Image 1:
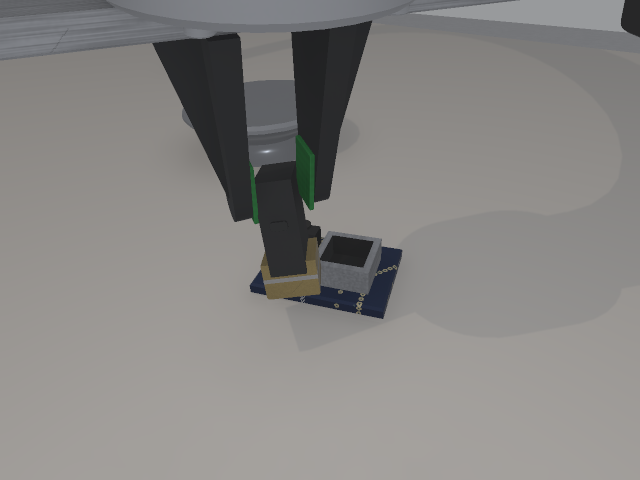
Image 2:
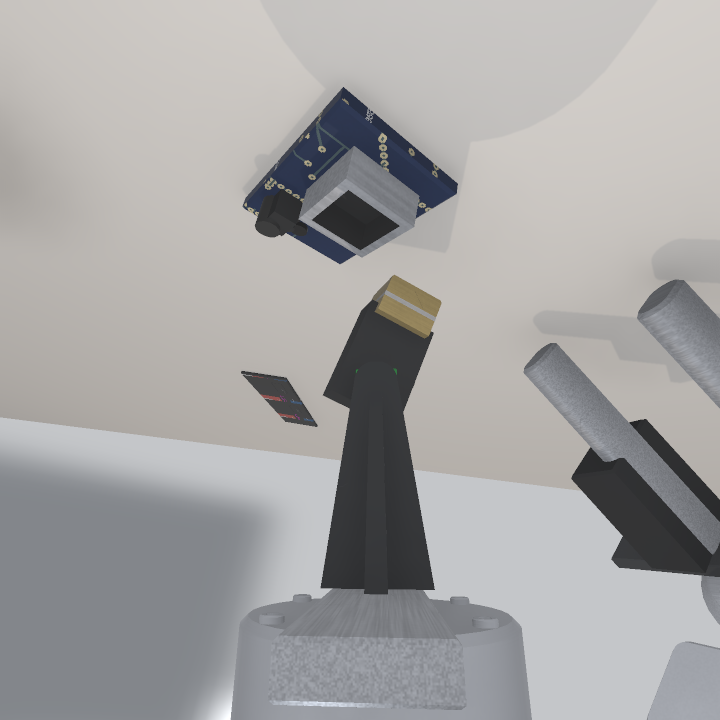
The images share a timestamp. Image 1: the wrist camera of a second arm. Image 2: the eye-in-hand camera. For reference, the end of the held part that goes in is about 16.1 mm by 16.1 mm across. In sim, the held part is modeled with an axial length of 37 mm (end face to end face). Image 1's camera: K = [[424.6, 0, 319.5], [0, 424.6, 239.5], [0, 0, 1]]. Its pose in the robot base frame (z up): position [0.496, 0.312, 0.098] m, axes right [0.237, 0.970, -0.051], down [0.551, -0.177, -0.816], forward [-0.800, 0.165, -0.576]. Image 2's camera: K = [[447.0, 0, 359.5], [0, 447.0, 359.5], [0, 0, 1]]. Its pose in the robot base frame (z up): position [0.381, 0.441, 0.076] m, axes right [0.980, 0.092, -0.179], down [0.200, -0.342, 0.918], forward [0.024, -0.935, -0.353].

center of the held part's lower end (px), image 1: (296, 284)
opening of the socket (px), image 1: (347, 250)
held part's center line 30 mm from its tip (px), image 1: (279, 194)
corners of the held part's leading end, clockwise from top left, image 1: (275, 275), (320, 270), (319, 294), (269, 299)
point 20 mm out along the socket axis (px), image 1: (346, 203)
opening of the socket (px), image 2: (354, 222)
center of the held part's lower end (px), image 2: (407, 296)
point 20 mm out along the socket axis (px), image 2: (339, 291)
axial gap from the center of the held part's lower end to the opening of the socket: 5.0 mm
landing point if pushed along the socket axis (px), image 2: (409, 282)
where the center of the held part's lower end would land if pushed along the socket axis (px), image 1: (297, 295)
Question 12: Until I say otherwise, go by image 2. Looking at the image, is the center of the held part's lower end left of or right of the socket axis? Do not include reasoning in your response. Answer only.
right
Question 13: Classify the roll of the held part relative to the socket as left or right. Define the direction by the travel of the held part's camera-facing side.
left
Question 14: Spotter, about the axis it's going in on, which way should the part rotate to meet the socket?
Clockwise
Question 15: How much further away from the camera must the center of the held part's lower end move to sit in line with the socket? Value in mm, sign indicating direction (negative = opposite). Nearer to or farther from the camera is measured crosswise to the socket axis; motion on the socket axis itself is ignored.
-23.1
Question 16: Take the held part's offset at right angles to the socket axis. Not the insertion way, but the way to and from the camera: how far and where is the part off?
23.1 mm too far from the camera
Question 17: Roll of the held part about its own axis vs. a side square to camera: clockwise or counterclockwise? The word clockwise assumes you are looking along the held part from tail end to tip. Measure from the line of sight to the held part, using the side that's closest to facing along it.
clockwise
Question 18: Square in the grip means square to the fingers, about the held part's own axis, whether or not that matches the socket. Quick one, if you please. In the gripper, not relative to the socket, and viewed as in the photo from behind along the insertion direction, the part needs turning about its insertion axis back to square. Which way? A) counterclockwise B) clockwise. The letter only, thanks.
A
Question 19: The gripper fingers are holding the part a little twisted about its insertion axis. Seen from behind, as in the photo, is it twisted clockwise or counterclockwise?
Clockwise
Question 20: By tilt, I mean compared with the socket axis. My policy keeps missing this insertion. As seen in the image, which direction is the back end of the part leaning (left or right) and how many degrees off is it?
Left, 12 degrees
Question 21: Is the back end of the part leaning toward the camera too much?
No
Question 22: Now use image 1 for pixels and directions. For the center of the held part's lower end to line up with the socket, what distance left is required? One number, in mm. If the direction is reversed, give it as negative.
-18.0
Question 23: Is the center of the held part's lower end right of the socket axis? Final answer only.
no
